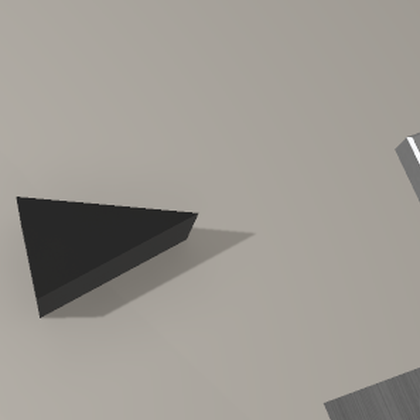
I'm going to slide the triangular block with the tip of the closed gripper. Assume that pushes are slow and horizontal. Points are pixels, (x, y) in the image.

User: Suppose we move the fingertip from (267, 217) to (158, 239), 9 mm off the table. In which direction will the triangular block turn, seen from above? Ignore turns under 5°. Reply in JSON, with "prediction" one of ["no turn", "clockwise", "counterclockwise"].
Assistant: {"prediction": "no turn"}
